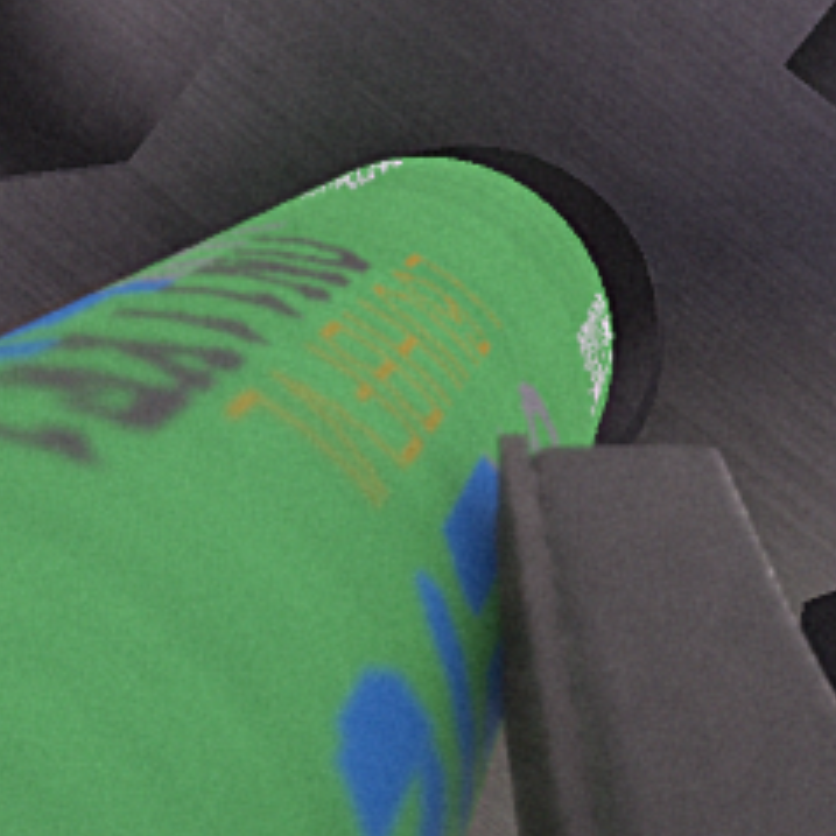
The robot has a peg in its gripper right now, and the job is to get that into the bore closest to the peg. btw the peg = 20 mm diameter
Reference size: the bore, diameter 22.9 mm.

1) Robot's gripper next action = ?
Tilt the peg's back end 8° right, pivoting on its tip. Move the peg 2.5 mm right and 1.8 mm down in the image. Then push it straight in.
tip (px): [426, 341]
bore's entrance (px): [470, 337]
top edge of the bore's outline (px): [470, 145]
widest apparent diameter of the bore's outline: 387 px
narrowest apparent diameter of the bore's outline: 379 px
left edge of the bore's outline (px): [278, 335]
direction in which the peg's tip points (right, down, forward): [0.21, 0.00, 0.98]
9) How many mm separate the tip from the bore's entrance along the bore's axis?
Can't tell exactly when looking along the axis: probably 5 to 18 mm. A look from the side would settle it.
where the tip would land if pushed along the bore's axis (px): [427, 306]
